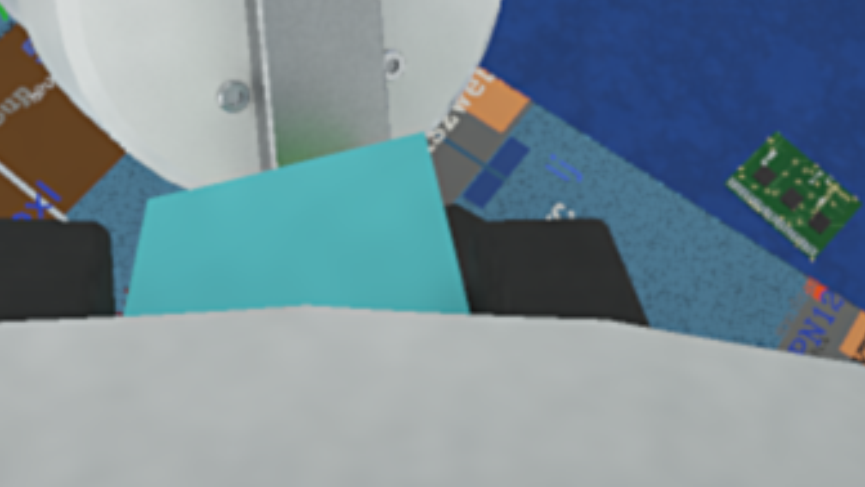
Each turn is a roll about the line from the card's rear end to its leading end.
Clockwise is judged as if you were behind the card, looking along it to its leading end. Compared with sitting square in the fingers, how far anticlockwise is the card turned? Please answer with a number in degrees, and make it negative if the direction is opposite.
15.1
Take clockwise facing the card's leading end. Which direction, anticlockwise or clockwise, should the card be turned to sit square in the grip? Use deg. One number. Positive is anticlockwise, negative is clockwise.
15.1
